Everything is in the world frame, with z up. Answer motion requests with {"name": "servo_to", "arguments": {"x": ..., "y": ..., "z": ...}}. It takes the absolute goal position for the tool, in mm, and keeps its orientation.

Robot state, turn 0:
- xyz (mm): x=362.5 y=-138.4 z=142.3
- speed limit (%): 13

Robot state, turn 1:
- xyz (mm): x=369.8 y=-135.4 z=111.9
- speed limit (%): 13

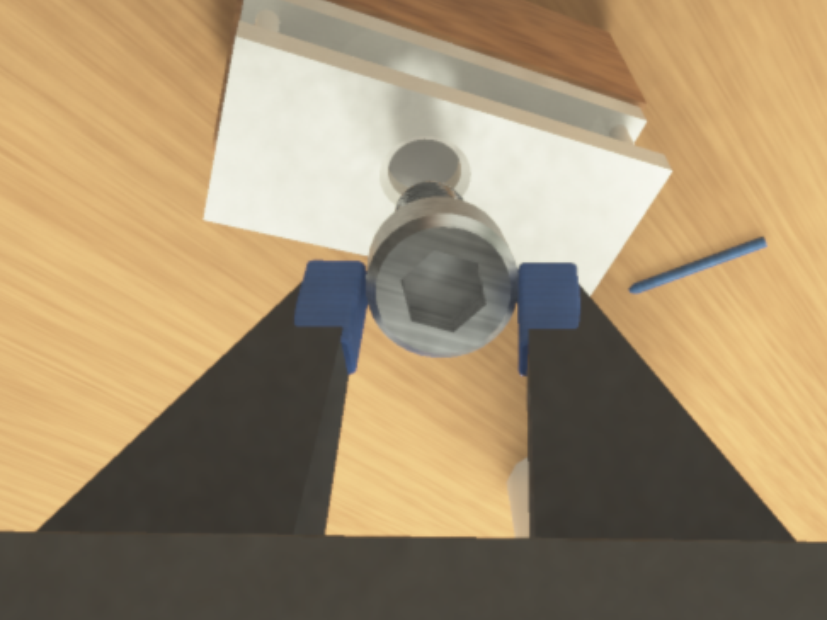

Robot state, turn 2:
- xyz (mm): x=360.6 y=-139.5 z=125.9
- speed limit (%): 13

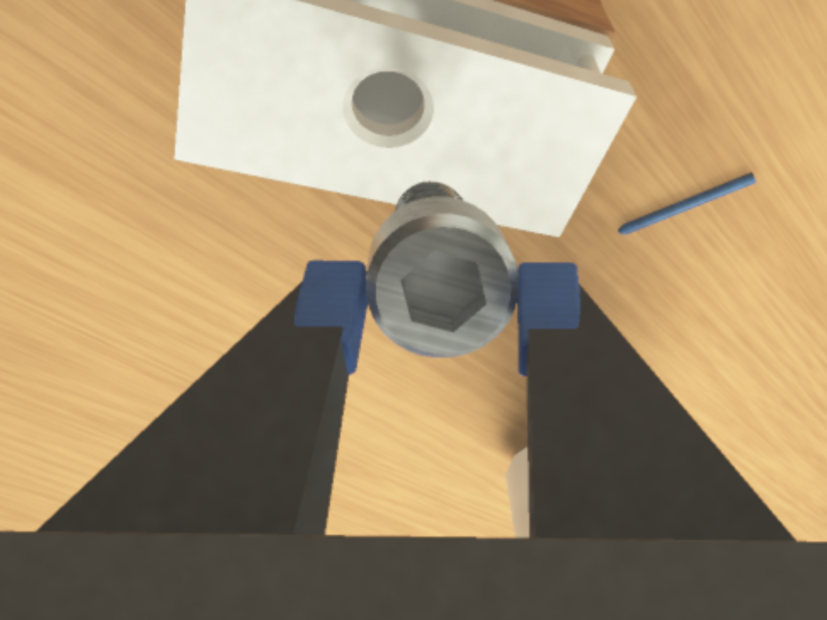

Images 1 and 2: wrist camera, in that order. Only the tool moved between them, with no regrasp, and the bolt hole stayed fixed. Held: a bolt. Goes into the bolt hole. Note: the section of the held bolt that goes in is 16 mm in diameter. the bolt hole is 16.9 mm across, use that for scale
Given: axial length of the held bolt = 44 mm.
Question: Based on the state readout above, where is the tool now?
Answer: x=360.6 y=-139.5 z=125.9

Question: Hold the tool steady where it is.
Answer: {"name": "servo_to", "arguments": {"x": 360.6, "y": -139.5, "z": 125.9}}

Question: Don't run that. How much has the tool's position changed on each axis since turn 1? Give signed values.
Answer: x=-9.2 y=-4.1 z=14.0
